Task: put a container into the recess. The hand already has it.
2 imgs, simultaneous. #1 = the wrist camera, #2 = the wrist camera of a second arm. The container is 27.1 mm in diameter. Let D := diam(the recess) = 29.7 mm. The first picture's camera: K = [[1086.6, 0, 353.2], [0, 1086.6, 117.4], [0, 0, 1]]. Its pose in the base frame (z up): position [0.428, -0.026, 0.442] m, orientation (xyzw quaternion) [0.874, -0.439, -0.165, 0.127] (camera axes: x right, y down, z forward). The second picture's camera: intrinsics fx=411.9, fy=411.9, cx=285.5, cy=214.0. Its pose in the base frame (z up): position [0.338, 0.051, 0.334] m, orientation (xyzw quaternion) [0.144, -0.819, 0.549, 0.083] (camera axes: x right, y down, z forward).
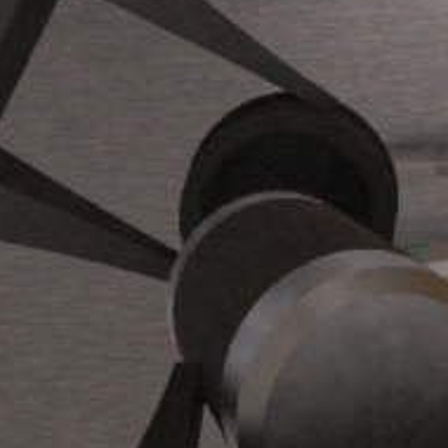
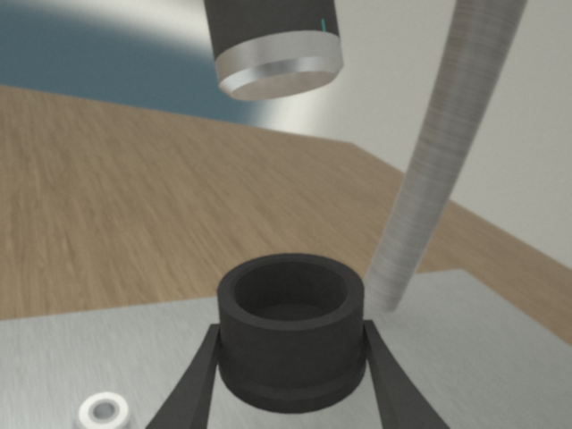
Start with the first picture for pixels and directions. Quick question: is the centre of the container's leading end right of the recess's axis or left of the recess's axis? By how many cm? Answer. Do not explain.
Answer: right, 0.01 cm
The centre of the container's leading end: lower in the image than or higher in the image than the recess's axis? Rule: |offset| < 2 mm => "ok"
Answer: ok
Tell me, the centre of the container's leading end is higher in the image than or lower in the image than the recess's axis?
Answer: higher
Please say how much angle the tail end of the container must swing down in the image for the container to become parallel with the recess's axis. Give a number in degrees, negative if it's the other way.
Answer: 0
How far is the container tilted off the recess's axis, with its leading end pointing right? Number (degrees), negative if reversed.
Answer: -18
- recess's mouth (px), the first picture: [287, 218]
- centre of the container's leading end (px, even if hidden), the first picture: [269, 292]
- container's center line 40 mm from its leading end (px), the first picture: [369, 398]
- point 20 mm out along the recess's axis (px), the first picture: [281, 245]
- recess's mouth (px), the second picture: [290, 285]
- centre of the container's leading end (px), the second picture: [283, 87]
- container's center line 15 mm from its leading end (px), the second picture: [271, 16]
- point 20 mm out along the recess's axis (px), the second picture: [288, 212]
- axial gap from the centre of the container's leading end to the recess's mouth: 4.91 cm
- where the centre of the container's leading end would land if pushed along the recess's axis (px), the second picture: [288, 285]
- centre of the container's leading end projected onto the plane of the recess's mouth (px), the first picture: [287, 215]
